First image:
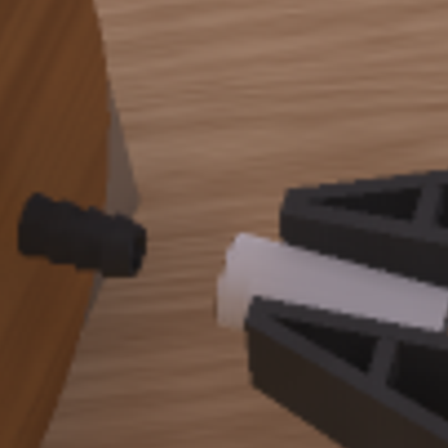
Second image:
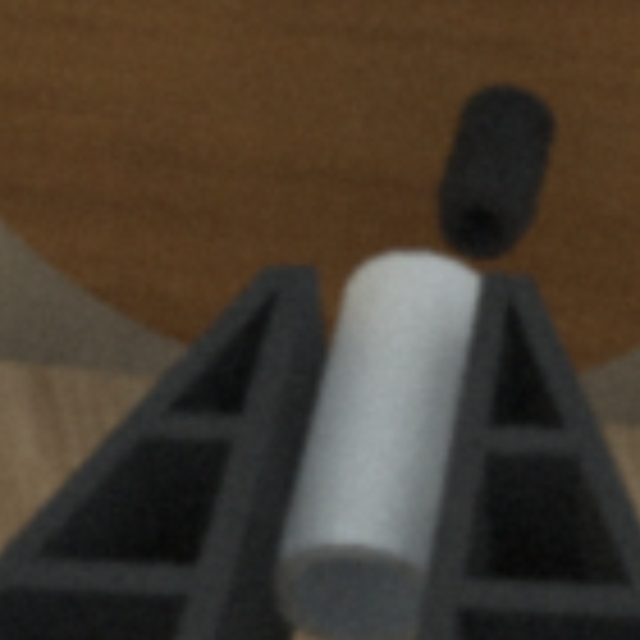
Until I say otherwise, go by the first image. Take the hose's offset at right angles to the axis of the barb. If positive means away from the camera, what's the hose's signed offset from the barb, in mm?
-3 mm
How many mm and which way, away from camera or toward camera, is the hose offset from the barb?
3 mm toward the camera.
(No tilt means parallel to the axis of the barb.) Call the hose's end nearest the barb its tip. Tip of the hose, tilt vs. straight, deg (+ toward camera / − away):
5°
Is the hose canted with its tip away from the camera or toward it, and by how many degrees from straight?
Tip toward the camera, 5°
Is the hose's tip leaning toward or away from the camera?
It's leaning toward the camera.
